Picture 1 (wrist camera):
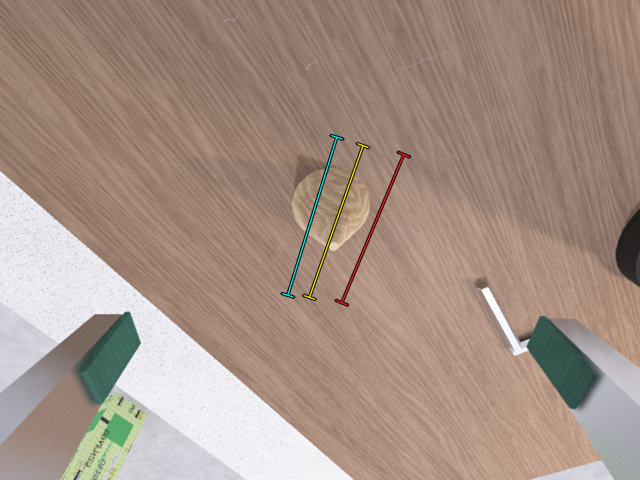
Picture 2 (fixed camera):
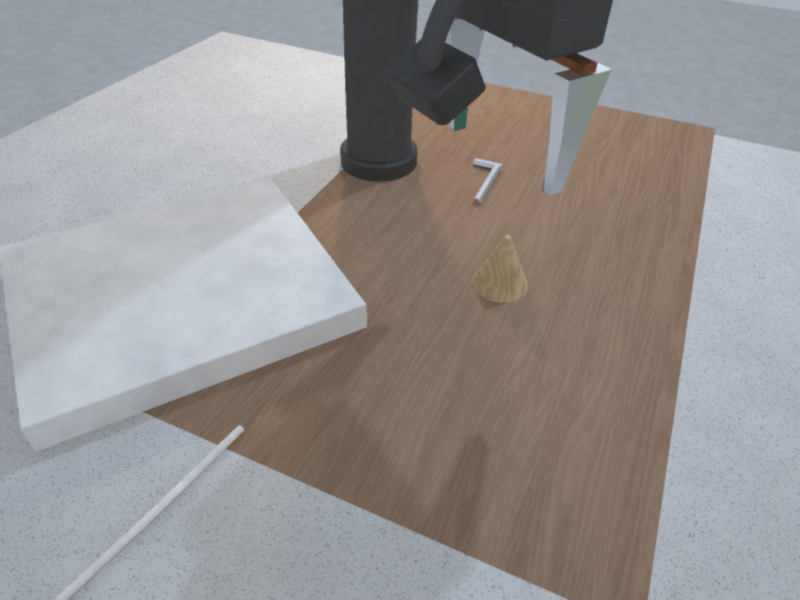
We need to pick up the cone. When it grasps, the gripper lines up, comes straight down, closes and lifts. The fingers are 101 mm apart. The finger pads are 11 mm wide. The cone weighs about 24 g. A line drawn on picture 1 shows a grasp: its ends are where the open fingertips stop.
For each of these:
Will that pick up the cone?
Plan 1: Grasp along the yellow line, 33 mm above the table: Yes
